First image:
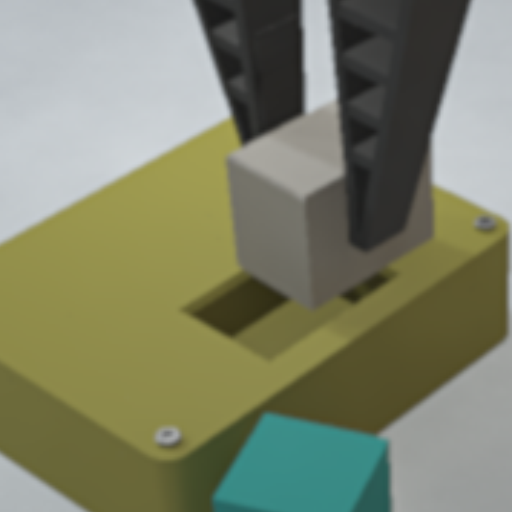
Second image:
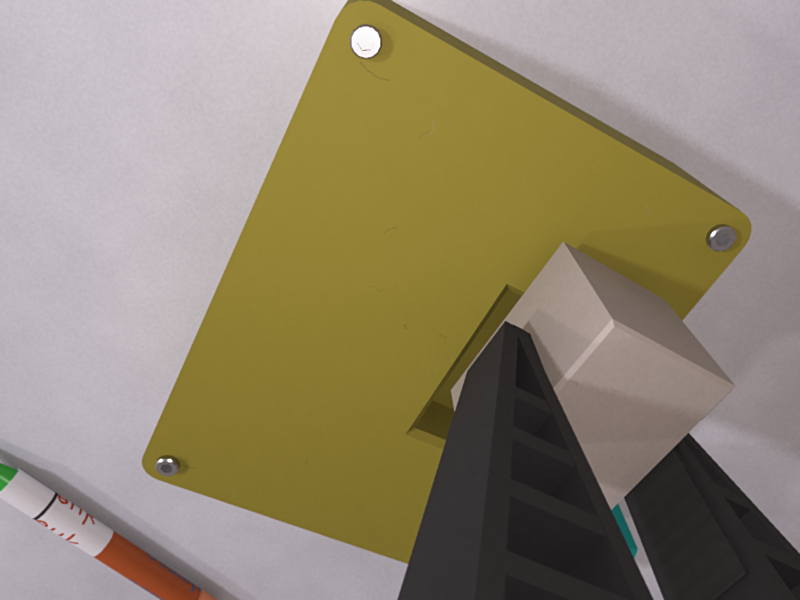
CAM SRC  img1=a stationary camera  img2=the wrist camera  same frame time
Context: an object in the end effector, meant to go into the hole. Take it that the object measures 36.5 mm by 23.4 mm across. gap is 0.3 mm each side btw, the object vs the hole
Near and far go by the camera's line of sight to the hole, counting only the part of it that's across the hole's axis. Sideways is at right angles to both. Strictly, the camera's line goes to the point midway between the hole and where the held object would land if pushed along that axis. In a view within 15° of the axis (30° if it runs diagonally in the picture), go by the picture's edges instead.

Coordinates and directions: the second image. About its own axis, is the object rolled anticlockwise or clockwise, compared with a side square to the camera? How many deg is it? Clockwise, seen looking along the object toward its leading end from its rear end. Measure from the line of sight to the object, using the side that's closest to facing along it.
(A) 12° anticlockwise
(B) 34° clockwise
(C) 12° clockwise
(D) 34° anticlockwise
D
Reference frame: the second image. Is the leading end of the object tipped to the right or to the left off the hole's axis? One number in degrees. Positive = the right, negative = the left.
0
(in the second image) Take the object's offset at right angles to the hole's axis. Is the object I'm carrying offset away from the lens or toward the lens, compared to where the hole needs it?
It's offset toward the lens.
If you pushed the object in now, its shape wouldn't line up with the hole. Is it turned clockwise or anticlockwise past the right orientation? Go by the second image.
It's turned clockwise past it.
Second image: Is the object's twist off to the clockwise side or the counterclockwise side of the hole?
clockwise
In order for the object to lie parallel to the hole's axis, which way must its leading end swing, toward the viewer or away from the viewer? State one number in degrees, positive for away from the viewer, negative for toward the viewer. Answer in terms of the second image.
0
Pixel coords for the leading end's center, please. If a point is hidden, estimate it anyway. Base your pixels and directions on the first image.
[337, 253]
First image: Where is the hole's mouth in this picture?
[291, 291]
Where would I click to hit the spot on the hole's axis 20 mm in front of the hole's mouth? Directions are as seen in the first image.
[284, 212]
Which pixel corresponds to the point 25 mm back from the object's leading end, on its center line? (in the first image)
[330, 153]
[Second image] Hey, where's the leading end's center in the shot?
[553, 344]
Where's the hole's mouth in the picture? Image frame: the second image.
[510, 388]
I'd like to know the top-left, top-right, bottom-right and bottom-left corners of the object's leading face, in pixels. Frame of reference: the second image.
[563, 244], [658, 299], [544, 429], [455, 387]
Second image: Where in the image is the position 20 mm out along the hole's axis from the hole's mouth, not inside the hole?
[530, 456]
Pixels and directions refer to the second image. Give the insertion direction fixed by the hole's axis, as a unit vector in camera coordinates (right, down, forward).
[-0.03, -0.48, 0.88]
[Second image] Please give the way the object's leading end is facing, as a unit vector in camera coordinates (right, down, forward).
[-0.03, -0.48, 0.88]
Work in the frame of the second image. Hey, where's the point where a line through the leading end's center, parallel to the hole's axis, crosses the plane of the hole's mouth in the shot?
[550, 337]
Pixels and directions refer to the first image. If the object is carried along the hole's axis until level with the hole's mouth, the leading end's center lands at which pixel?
[337, 263]
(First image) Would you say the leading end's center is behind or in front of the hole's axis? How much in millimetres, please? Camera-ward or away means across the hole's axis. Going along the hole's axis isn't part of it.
Behind, 9.3 mm
